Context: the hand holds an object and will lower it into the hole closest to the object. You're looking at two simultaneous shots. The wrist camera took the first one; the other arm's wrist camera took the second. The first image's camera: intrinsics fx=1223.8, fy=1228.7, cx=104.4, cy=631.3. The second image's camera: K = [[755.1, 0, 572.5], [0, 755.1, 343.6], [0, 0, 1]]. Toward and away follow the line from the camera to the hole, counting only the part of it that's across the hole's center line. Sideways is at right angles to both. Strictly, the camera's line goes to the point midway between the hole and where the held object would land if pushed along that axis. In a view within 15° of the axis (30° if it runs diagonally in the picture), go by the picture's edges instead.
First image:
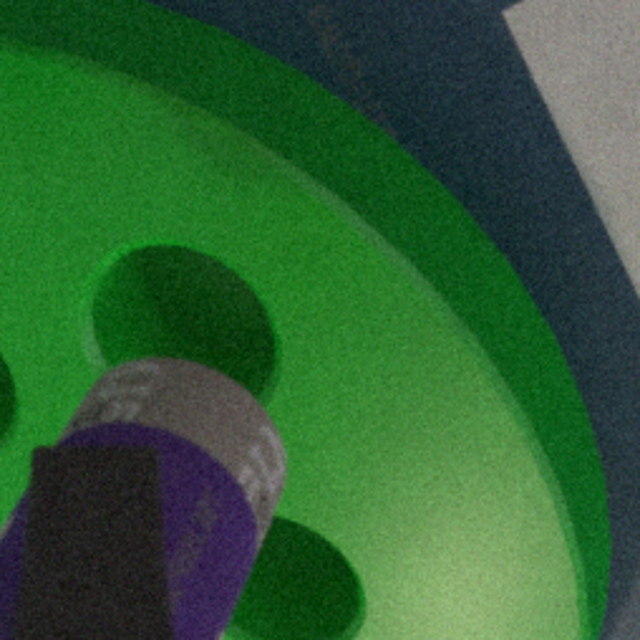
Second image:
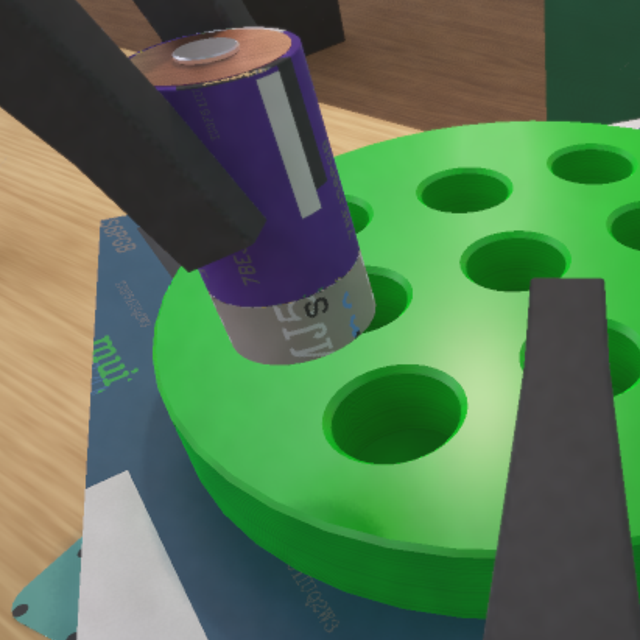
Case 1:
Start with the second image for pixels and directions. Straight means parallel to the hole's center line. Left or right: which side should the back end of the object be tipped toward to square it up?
Right

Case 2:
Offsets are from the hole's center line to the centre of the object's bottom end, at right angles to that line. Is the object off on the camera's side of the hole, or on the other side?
the camera's side

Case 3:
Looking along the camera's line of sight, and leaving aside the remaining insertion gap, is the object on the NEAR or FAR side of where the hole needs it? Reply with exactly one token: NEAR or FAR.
NEAR
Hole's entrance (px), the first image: (177, 342)
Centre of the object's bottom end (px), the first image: (180, 452)
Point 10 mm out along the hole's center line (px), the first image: (155, 372)
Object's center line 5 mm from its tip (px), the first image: (169, 472)
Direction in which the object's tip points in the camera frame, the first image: [0.35, -0.68, 0.64]
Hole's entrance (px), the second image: (395, 410)
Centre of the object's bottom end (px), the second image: (304, 319)
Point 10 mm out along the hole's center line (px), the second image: (390, 383)
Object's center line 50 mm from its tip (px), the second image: (229, 113)
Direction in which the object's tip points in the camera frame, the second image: [0.06, 0.77, 0.63]
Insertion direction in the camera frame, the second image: [0.00, 0.77, 0.63]
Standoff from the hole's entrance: 36.4 mm
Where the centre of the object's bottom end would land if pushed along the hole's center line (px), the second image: (335, 429)
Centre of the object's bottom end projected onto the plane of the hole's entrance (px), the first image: (259, 327)

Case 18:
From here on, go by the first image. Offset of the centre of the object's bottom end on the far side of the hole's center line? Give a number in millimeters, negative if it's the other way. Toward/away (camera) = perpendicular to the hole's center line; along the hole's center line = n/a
-12.5

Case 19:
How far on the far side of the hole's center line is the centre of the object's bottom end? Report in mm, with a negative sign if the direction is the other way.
-12.5

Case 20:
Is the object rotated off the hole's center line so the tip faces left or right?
Left
